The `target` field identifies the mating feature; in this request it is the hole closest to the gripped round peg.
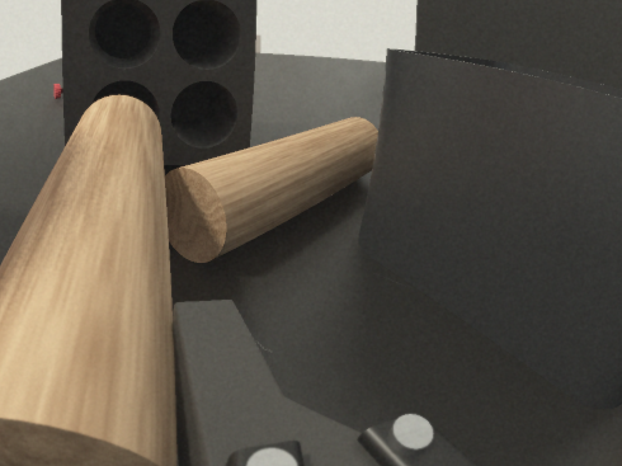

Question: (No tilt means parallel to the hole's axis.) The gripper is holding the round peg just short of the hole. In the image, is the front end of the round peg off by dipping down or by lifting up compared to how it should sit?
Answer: up

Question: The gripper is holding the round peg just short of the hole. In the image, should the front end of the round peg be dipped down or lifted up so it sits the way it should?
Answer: down

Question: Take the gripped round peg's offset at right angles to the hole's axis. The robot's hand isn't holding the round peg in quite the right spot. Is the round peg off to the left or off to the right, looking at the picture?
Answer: It's off to the left.

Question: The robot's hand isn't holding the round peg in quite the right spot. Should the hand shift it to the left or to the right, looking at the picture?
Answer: It should shift it to the right.

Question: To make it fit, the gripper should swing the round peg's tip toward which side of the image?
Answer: Left
